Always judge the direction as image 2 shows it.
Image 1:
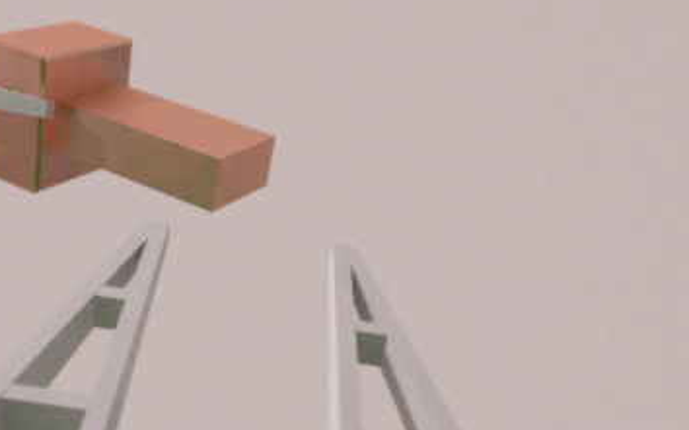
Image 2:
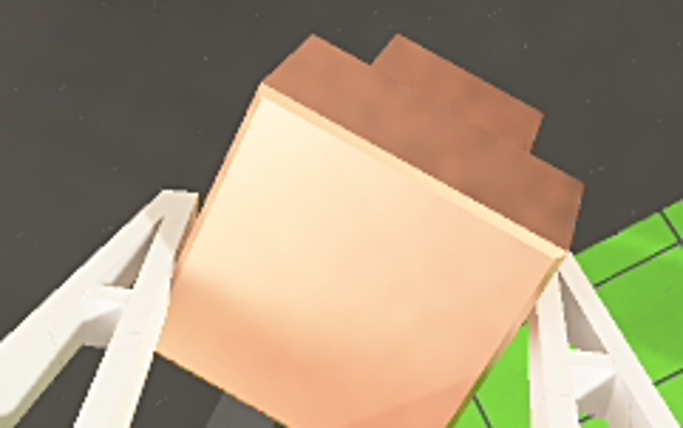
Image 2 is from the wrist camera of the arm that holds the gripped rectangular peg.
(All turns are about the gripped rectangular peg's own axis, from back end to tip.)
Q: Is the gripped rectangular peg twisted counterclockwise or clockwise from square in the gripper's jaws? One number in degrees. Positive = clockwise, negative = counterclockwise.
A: 19.2
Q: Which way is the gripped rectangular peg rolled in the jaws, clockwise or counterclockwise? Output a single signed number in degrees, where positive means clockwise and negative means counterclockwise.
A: 19.2
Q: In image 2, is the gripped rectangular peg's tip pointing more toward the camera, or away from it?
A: away
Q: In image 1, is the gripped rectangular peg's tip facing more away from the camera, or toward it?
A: toward
